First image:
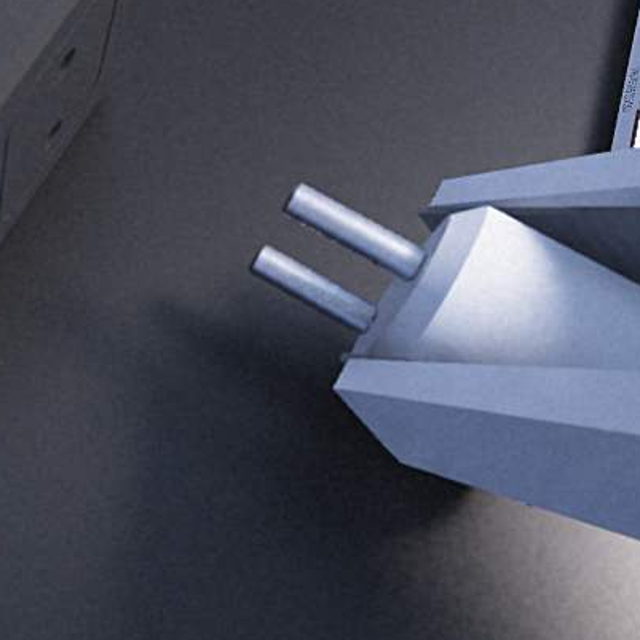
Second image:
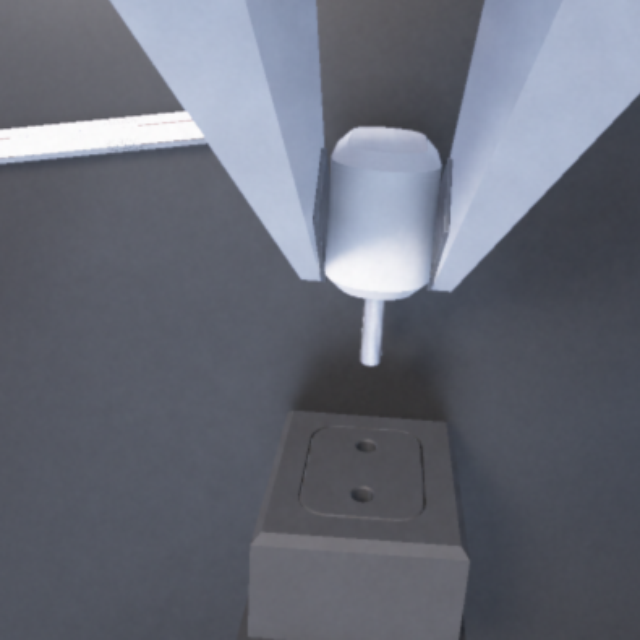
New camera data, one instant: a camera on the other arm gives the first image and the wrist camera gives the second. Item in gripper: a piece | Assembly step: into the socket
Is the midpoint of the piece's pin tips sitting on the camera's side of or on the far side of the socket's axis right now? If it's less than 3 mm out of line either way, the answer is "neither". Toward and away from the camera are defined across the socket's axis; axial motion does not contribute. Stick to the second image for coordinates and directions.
neither
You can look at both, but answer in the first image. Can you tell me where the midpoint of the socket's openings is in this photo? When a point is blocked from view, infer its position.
[57, 104]
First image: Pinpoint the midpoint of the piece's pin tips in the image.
[270, 228]
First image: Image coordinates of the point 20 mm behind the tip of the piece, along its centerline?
[417, 309]
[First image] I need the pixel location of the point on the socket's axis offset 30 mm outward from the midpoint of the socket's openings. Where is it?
[261, 218]
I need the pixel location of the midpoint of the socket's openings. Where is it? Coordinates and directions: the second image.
[364, 468]
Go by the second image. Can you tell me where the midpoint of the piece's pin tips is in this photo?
[371, 342]
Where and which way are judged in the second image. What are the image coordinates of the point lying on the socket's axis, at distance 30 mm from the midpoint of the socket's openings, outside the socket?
[374, 354]
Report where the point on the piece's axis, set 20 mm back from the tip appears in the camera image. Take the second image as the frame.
[378, 259]
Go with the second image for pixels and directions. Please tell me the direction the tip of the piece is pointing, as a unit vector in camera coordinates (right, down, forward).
[-0.08, 0.95, 0.31]
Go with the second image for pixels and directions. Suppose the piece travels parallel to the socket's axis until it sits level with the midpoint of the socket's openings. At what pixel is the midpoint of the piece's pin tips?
[362, 462]
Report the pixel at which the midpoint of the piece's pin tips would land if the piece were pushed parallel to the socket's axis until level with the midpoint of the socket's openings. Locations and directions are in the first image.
[58, 108]
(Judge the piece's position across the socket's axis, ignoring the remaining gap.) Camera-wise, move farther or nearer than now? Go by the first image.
Nearer
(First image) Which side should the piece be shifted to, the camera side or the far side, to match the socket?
The camera side, 2.5 mm.
